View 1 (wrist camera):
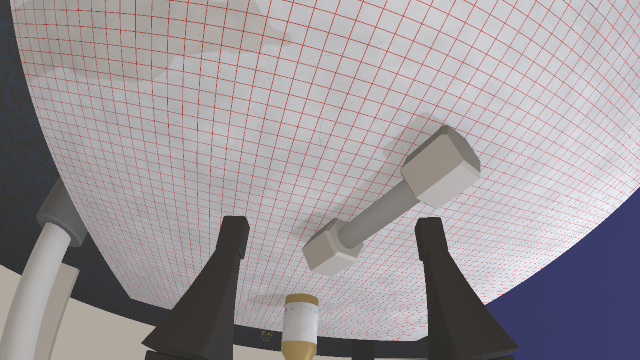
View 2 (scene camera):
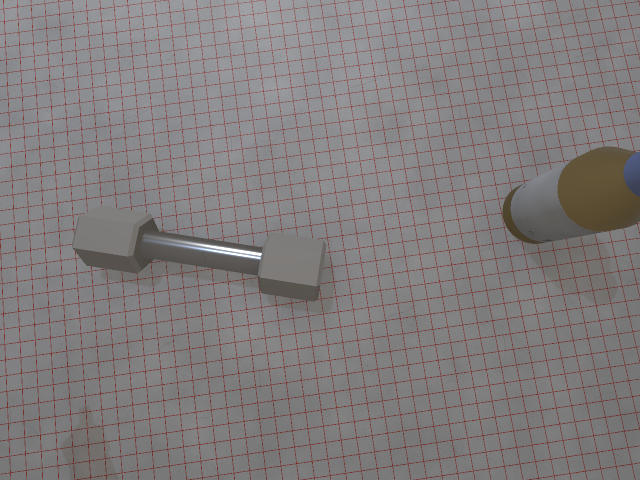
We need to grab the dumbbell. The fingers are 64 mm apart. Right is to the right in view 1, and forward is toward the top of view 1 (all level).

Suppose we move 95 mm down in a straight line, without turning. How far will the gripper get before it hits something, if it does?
All the way
